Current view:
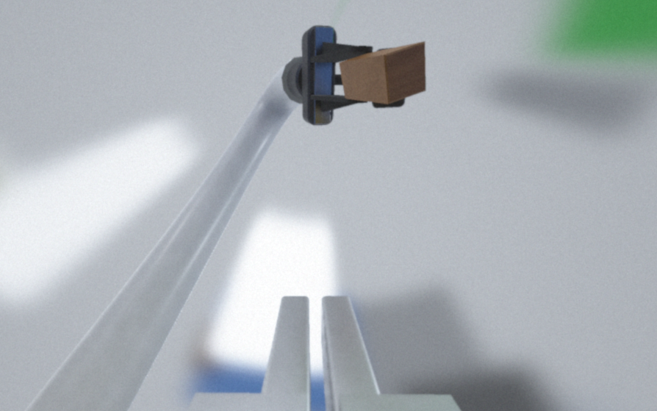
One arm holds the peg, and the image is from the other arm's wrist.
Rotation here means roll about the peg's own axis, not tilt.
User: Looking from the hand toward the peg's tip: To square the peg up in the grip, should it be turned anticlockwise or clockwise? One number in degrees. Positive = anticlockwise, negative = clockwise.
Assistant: 16

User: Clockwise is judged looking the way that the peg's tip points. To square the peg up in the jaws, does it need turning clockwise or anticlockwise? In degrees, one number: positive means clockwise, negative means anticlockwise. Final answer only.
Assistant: -16

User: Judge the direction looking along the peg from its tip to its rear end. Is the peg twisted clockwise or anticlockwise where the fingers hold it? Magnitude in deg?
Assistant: Anticlockwise, 16°

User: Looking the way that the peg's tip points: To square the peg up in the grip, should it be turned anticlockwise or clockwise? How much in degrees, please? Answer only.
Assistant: Anticlockwise, 16°
